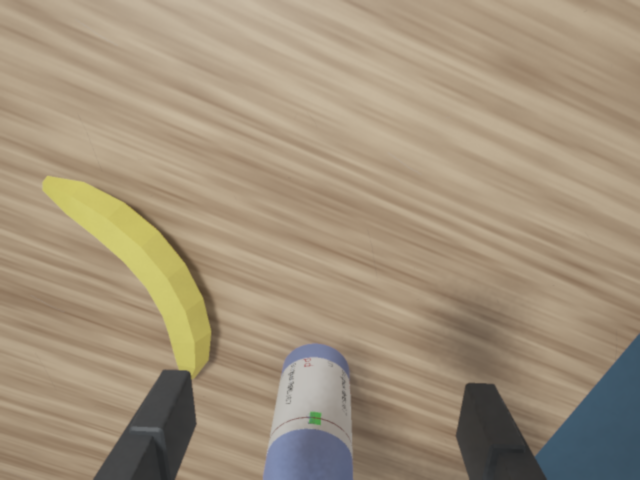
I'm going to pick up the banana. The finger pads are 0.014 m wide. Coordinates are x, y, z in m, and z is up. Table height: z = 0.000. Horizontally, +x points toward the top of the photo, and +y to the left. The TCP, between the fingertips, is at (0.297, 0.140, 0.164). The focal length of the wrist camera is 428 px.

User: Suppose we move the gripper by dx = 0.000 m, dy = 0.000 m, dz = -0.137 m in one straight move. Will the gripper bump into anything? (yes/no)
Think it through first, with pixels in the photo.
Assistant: Path of the gripper's tip: (326, 403) to (332, 213)
Height above the table: 0.164 m to 0.027 m
Nothing is in the way.
Answer: no

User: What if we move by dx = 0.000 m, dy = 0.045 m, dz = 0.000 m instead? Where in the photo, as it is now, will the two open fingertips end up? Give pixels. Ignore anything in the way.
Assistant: (9, 392) and (267, 404)

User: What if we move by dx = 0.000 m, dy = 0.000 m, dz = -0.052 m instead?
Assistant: (240, 290) and (420, 297)
